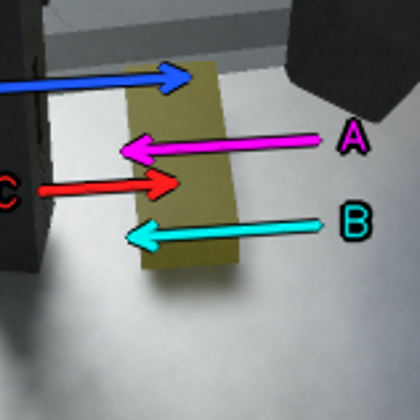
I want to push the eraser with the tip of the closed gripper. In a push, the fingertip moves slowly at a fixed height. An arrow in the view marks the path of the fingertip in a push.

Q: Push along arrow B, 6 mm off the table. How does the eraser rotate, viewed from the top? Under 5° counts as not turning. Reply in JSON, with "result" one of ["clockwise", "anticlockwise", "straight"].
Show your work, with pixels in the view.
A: The push goes from [317, 225] to [132, 237].
In the view, it goes mostly left.
The center of mass is at [179, 161].
The push's line passes below the center of mass.
Pushing left, below the center of mass, turns it clockwise.
Answer: {"result": "clockwise"}
